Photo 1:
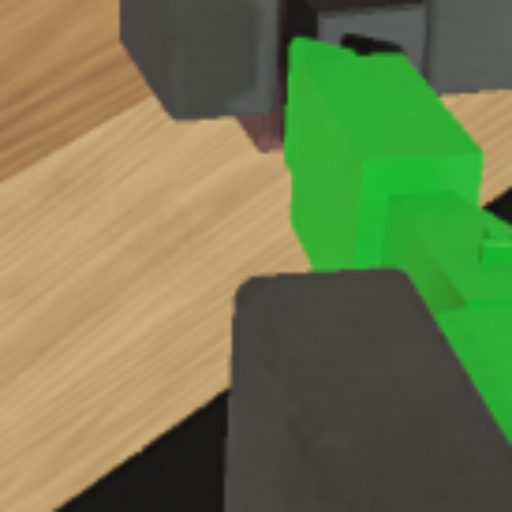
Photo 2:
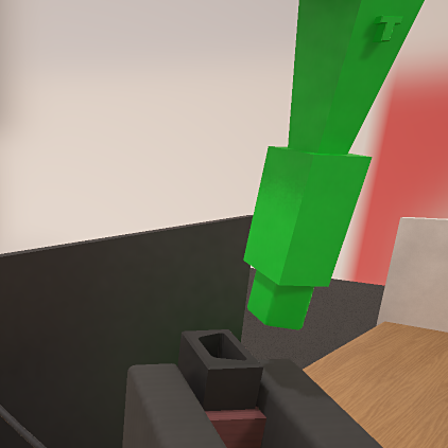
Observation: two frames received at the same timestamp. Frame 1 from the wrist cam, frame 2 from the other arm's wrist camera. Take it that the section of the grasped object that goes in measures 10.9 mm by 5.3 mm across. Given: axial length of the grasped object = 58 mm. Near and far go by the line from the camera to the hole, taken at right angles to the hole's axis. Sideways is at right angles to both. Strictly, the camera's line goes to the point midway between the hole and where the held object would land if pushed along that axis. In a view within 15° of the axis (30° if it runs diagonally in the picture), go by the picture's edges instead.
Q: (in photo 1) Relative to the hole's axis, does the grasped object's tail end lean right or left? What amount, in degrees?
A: Left, 4°
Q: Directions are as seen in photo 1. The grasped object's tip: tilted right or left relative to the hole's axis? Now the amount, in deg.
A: Right, 4°
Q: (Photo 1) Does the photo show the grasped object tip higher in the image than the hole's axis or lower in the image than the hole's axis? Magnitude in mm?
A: Higher, 2.5 mm
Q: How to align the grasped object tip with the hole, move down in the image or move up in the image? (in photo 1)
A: Down
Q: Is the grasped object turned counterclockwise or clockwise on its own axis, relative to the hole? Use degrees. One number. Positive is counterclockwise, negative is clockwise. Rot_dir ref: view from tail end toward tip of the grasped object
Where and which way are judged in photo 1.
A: -1
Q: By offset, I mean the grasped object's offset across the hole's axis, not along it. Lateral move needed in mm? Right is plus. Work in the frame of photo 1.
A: 6.7 mm
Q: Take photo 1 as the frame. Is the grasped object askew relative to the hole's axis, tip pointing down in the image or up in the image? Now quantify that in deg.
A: Up, 1°
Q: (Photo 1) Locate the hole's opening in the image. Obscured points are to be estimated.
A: [369, 94]
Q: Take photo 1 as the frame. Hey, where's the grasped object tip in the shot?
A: [319, 98]
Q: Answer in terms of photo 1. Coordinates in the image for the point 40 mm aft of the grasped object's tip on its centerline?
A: [484, 363]
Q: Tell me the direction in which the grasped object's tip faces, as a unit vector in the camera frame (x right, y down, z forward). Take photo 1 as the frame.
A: [-0.02, -0.48, 0.88]
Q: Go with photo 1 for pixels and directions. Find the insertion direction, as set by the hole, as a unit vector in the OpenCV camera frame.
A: [-0.09, -0.46, 0.88]
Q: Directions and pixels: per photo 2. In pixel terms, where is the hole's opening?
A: [219, 346]
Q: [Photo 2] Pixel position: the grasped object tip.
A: [270, 317]
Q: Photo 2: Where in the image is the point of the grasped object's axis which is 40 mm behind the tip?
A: [347, 34]
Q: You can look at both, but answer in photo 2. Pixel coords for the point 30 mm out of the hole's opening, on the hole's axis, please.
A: [247, 167]
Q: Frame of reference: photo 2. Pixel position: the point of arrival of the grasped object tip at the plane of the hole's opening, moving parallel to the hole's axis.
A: [263, 352]
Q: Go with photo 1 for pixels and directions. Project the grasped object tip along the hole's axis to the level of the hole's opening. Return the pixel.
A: [293, 68]
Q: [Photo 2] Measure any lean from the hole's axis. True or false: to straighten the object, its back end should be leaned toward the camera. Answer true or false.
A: true
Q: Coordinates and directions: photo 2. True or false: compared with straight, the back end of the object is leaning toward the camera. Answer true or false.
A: false
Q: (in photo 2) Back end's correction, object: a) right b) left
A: b
